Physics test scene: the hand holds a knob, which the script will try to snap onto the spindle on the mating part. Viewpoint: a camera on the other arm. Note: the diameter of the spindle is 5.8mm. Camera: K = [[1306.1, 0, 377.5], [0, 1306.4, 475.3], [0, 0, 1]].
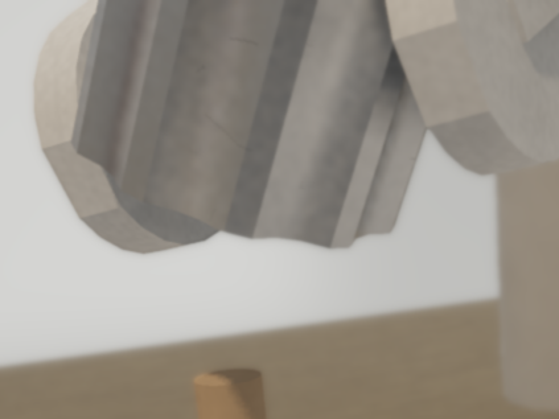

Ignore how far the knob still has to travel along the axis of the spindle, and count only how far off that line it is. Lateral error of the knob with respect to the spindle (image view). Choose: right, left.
Right
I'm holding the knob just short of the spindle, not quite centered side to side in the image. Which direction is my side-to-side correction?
Leftward.
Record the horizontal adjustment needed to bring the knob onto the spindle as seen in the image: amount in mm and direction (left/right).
2.7 mm left
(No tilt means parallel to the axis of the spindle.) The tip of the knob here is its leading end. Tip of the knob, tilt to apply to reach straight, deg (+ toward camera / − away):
16.0°
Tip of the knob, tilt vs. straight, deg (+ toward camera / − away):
-16.0°
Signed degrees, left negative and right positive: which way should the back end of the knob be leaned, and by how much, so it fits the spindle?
-19.9°
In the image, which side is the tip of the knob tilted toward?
Left
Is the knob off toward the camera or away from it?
toward
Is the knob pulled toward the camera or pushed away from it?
pulled
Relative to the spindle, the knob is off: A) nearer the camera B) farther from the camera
A
